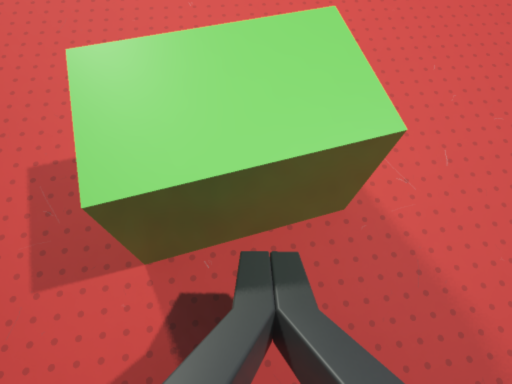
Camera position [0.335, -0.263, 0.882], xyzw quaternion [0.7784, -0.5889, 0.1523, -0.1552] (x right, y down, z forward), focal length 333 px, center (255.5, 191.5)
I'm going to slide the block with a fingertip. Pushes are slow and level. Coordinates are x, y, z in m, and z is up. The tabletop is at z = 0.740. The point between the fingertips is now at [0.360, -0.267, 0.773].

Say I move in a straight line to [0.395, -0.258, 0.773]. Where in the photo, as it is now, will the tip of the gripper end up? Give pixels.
[267, 170]

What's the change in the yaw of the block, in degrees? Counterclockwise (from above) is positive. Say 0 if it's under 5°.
6

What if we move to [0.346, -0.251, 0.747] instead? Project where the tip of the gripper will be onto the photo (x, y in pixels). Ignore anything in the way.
[214, 306]
